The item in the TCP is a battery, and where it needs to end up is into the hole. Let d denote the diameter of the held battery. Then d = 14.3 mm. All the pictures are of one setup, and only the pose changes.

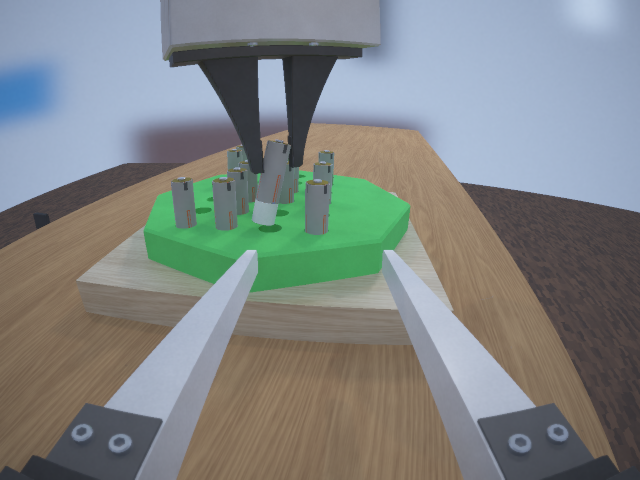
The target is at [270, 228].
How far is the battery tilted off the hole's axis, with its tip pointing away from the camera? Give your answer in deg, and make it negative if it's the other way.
-5
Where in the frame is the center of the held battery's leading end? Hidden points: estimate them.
[262, 222]
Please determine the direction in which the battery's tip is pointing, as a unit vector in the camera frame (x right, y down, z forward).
[-0.23, 0.93, 0.28]
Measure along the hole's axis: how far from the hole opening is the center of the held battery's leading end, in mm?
3.8 mm

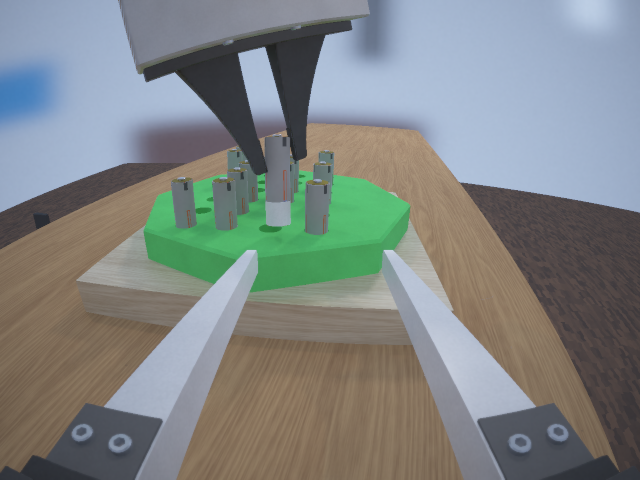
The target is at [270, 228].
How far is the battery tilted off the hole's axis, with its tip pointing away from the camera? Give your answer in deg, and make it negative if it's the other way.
-9
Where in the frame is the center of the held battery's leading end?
[278, 224]
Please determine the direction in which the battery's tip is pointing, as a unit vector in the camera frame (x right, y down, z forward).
[0.00, 0.97, 0.26]
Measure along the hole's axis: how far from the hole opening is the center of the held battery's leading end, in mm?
7.5 mm

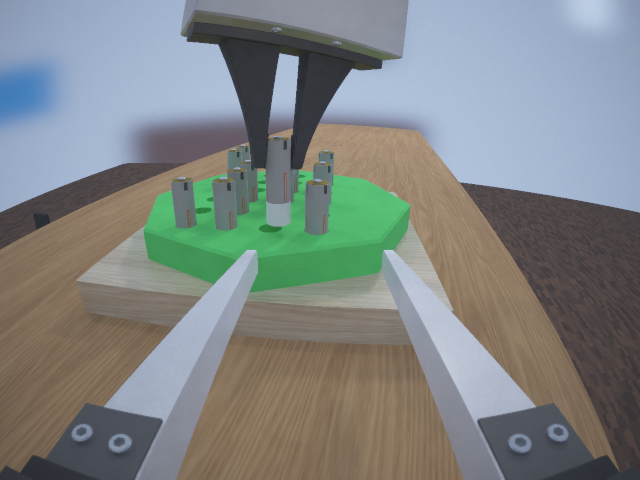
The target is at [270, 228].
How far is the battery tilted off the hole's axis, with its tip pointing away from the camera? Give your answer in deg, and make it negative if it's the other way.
0
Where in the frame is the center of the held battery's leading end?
[278, 222]
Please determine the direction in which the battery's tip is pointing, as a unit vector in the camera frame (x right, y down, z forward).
[-0.03, 0.92, 0.40]
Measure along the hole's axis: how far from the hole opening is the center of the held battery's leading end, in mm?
6.2 mm

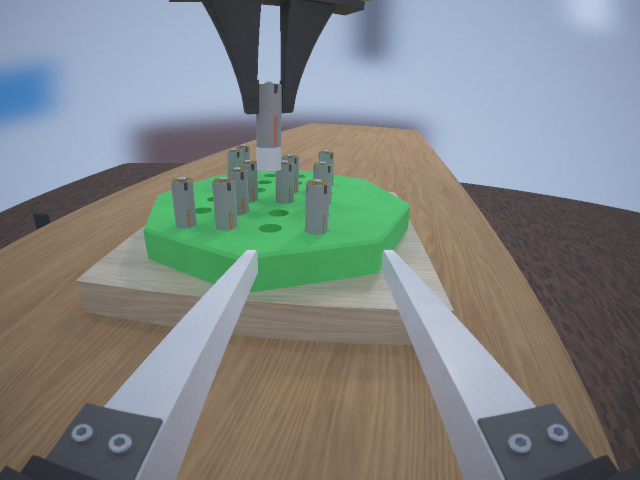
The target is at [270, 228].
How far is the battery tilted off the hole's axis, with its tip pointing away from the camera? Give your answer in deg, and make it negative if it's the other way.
0
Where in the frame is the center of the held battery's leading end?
[269, 169]
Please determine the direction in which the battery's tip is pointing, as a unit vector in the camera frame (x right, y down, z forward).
[-0.03, 0.92, 0.40]
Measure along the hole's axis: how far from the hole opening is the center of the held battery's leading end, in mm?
37.0 mm

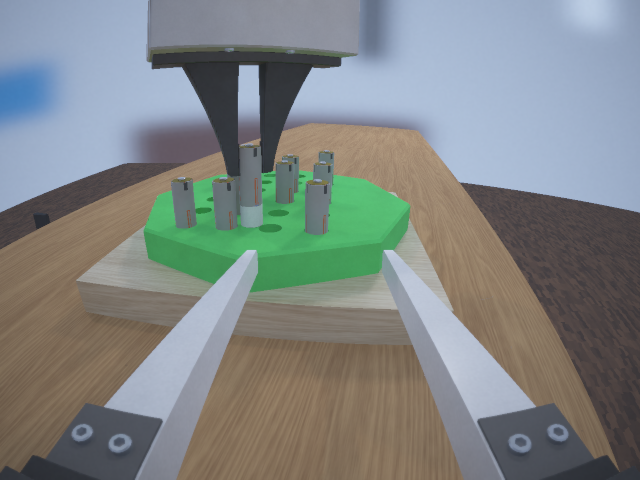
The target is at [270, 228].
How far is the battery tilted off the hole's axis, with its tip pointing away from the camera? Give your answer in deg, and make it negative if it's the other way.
0
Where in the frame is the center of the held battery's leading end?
[252, 224]
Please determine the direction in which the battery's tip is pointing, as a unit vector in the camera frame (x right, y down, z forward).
[-0.03, 0.92, 0.40]
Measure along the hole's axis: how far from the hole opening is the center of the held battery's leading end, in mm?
0.1 mm

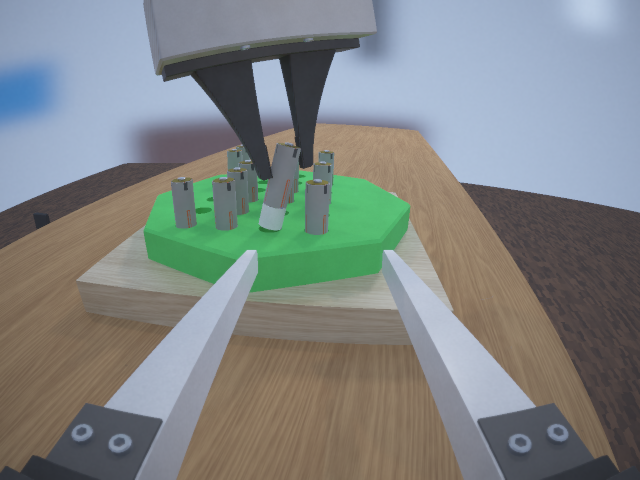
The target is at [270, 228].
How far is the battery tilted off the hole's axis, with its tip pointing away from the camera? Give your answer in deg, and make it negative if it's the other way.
-1
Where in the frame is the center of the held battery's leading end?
[270, 226]
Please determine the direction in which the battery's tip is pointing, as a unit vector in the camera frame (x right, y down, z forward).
[-0.25, 0.91, 0.33]
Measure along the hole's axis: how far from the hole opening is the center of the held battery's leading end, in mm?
3.1 mm

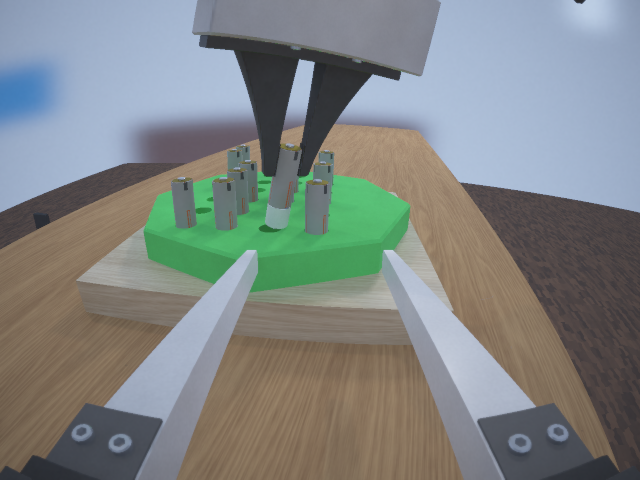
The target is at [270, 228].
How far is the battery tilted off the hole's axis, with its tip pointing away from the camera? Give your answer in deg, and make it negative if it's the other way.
+8
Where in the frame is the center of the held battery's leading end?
[276, 223]
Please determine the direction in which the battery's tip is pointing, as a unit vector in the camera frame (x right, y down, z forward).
[-0.20, 0.84, 0.50]
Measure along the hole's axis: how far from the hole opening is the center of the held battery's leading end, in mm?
2.3 mm
